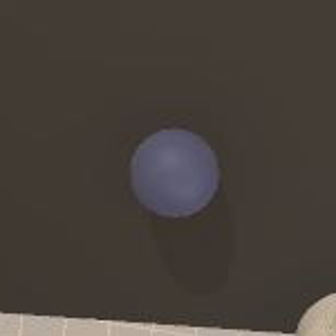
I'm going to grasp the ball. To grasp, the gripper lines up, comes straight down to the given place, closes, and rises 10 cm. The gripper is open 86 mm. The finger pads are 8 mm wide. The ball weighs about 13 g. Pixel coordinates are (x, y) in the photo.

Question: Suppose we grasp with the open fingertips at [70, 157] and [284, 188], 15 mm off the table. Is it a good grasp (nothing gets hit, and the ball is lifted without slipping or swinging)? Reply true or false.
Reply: true
